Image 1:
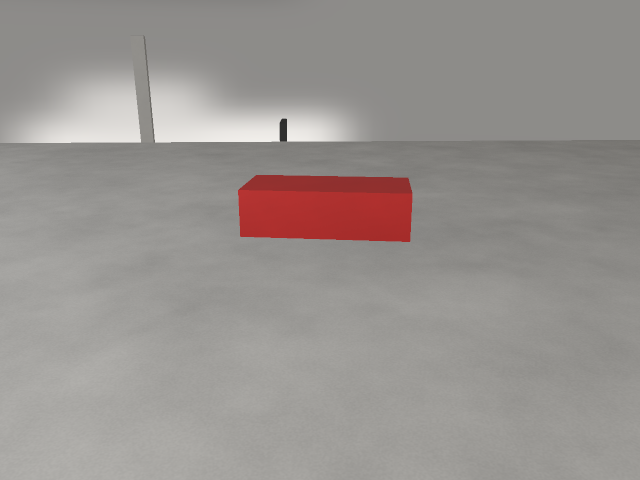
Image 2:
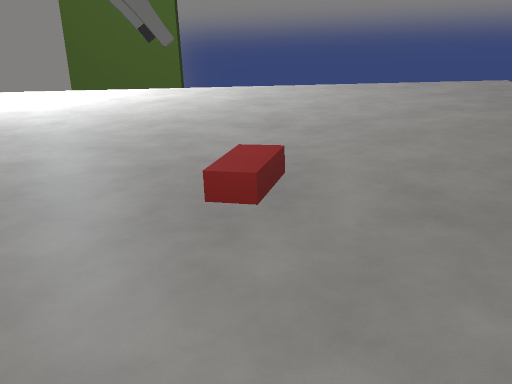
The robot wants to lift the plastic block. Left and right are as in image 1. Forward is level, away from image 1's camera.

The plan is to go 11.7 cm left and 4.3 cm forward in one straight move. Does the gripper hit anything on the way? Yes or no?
No
